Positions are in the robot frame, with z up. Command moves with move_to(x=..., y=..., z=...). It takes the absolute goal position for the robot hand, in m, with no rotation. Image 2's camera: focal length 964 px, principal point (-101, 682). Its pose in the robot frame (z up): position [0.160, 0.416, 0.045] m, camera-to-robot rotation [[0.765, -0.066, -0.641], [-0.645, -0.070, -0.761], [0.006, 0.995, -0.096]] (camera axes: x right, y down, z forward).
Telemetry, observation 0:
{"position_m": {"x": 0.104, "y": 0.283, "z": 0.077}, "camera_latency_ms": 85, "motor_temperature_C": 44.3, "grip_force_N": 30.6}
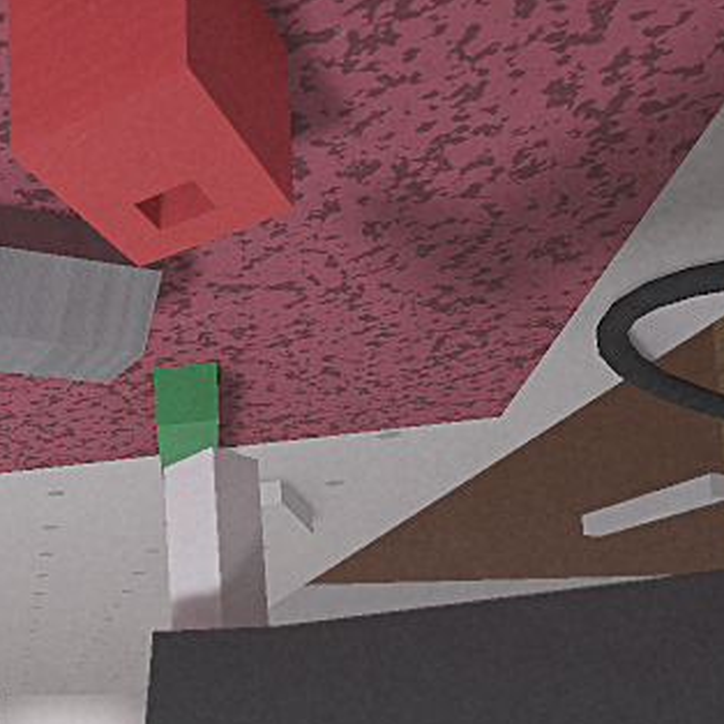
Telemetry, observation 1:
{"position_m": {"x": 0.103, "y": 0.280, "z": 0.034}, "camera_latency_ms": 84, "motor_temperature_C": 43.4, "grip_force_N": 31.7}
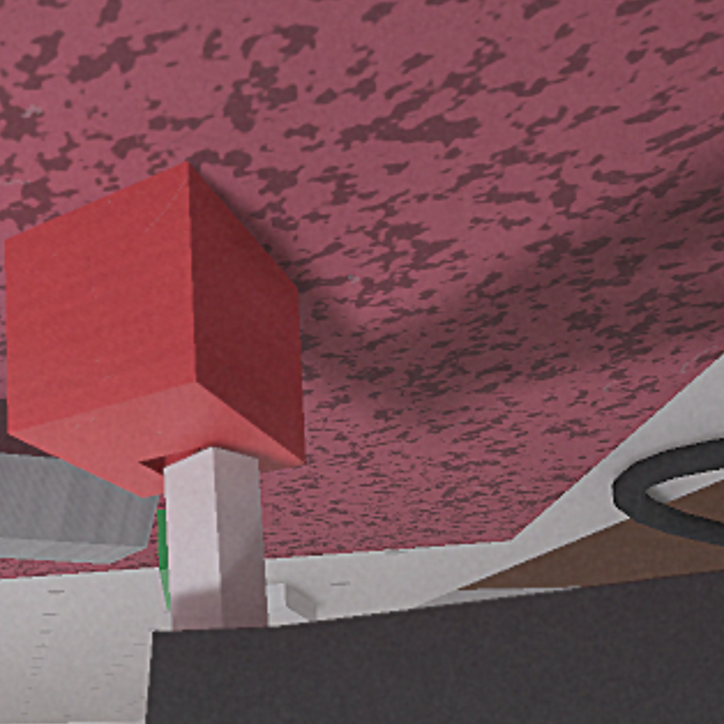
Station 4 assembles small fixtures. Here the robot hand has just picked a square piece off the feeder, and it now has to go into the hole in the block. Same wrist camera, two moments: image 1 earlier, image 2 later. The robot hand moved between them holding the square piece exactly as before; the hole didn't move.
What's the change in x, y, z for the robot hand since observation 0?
{"x": -0.001, "y": -0.003, "z": -0.043}

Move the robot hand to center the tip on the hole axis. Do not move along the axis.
move_to(x=0.098, y=0.279, z=0.034)
